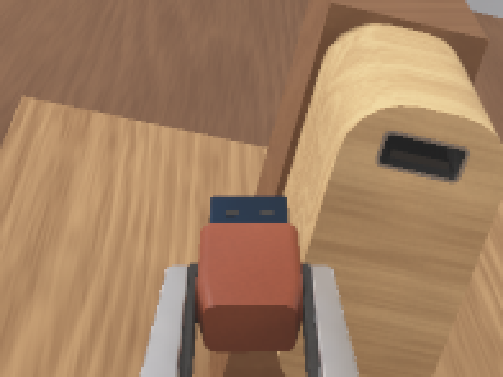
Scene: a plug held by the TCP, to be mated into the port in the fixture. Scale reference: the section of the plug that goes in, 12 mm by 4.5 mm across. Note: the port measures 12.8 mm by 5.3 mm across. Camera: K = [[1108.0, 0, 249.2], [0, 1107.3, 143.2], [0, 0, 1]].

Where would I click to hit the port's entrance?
(422, 157)

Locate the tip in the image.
(249, 208)

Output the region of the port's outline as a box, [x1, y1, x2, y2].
[378, 133, 466, 180]

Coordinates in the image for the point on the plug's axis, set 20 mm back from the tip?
(249, 275)

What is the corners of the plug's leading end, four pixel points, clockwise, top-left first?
(210, 196), (287, 195), (286, 221), (211, 221)

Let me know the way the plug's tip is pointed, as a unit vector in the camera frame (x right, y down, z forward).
[0.00, -0.42, 0.91]

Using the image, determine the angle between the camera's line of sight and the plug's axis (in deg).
28°

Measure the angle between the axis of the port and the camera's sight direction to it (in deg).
27°

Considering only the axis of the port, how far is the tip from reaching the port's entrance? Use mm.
1.4 mm

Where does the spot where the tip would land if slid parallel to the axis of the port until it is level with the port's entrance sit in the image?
(249, 204)

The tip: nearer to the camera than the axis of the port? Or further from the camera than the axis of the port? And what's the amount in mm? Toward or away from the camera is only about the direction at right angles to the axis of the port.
further, 3.4 mm

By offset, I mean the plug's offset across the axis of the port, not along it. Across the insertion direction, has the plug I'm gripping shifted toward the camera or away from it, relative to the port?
It has shifted away from the camera.

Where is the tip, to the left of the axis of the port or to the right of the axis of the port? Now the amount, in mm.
left, 28.1 mm

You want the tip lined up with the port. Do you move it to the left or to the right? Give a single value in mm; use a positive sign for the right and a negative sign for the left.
28.1

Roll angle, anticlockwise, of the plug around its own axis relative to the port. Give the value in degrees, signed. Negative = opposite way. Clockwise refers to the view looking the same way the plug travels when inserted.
14

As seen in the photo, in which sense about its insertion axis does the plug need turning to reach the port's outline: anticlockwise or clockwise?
clockwise

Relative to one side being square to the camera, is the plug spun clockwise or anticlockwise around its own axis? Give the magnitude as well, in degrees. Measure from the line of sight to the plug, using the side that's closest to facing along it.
0°

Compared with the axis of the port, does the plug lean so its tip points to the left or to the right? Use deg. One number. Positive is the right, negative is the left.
0
